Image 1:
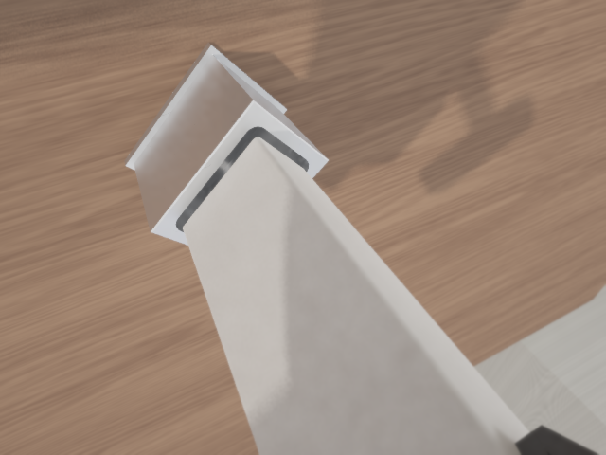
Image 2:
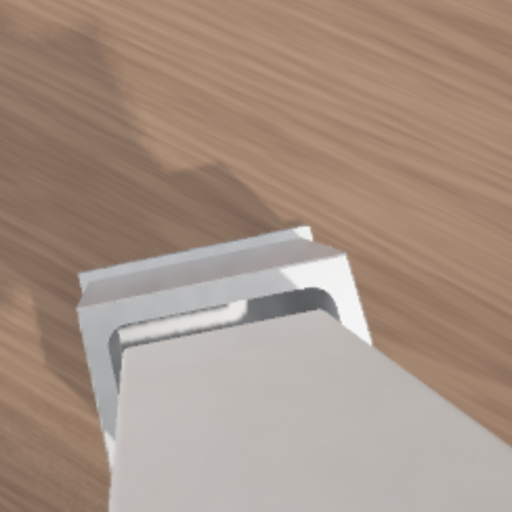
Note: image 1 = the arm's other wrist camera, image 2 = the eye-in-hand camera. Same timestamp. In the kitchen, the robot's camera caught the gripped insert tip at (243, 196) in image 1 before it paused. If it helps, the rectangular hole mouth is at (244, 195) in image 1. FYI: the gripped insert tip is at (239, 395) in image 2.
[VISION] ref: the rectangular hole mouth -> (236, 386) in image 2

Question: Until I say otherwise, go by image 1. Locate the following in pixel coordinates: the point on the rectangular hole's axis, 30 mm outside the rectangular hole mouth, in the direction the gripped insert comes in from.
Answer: (284, 262)
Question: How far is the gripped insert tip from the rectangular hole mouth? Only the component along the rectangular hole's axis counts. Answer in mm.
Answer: 2 mm
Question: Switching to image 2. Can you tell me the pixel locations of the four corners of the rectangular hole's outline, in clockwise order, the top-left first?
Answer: (103, 328), (330, 282), (377, 448), (139, 492)
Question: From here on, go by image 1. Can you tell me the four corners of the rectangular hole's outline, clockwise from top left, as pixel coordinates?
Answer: (255, 121), (313, 164), (236, 252), (170, 227)
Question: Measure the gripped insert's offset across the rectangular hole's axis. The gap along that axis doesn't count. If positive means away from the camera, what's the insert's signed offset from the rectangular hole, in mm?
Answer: -1 mm
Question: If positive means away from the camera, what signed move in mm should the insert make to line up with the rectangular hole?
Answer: +1 mm
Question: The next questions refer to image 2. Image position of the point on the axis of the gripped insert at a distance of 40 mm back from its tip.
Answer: (279, 483)
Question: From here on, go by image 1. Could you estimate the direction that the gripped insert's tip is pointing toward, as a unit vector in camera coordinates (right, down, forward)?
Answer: [-0.41, -0.60, 0.68]
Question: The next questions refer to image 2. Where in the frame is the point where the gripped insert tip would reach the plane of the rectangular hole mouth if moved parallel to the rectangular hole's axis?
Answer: (237, 392)
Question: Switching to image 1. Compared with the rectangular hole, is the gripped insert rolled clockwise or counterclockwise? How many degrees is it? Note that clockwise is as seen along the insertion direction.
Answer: 0°
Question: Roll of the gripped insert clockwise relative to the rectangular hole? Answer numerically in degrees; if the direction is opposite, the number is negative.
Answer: 0
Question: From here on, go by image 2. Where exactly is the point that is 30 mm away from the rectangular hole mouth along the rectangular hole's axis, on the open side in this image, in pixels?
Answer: (262, 441)
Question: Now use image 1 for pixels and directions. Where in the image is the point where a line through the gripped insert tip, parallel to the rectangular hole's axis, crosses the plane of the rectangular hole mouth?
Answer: (242, 193)
